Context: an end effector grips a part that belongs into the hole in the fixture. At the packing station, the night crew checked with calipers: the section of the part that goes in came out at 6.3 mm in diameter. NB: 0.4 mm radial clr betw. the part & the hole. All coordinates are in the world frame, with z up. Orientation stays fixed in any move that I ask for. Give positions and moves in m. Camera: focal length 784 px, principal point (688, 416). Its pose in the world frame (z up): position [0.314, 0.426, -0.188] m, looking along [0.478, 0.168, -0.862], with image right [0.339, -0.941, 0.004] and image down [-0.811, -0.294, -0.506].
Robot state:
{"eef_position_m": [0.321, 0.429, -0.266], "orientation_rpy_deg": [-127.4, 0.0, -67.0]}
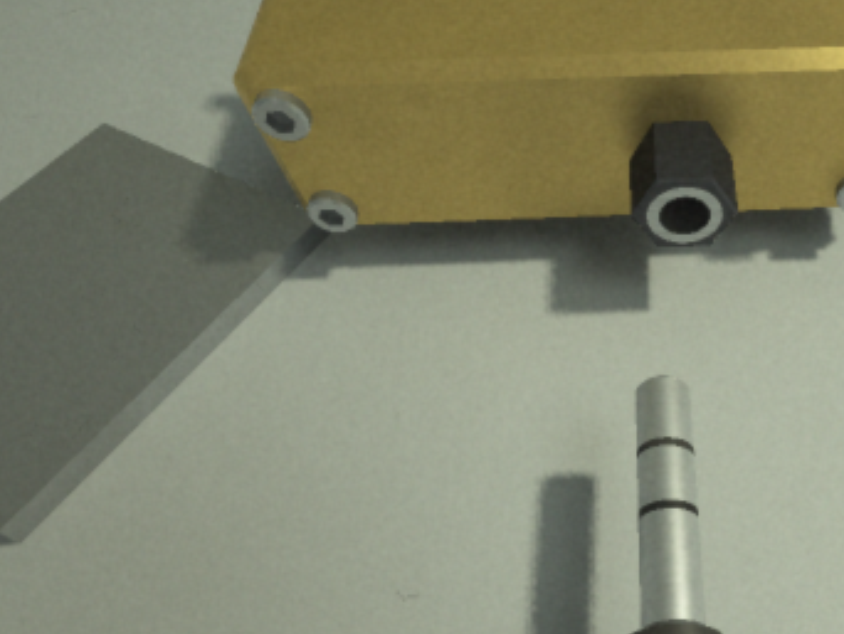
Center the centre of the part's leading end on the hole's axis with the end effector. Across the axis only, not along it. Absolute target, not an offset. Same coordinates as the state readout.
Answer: [0.323, 0.425, -0.266]

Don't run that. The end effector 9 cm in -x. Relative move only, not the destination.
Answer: [-0.090, 0.000, 0.000]

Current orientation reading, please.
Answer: [-127.4, 0.0, -67.0]
